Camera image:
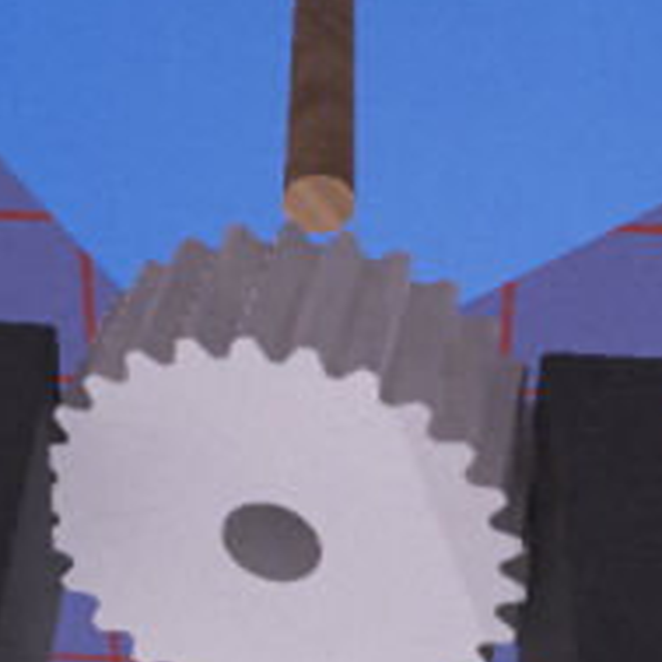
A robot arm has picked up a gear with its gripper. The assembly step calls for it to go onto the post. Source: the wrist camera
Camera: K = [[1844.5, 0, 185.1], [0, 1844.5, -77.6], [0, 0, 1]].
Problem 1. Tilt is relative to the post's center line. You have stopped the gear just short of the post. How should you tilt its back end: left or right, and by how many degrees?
Right, 11.1°
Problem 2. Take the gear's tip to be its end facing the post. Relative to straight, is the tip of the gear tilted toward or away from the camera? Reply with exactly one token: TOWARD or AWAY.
AWAY
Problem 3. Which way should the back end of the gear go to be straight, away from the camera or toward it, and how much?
Away from the camera, 2.2 degrees.
